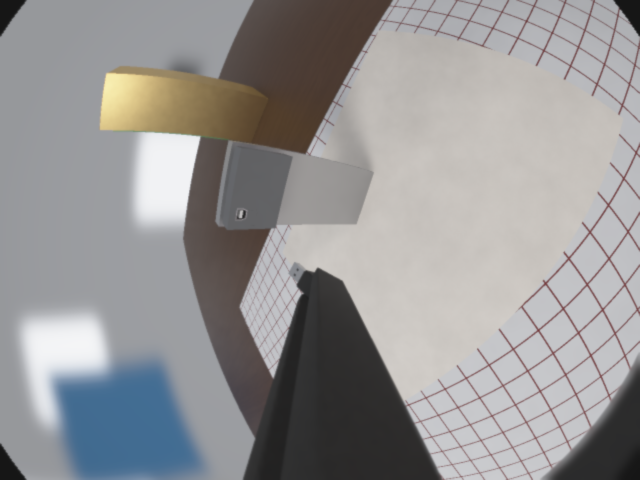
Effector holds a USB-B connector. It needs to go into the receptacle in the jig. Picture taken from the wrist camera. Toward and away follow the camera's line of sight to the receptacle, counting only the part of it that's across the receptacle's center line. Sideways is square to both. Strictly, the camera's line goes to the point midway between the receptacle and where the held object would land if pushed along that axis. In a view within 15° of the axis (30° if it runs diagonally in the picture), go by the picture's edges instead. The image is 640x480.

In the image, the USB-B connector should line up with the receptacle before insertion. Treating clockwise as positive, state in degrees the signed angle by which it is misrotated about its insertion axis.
+19.1°

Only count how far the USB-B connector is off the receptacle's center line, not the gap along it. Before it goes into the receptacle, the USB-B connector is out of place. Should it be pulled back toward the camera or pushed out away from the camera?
Pulled back
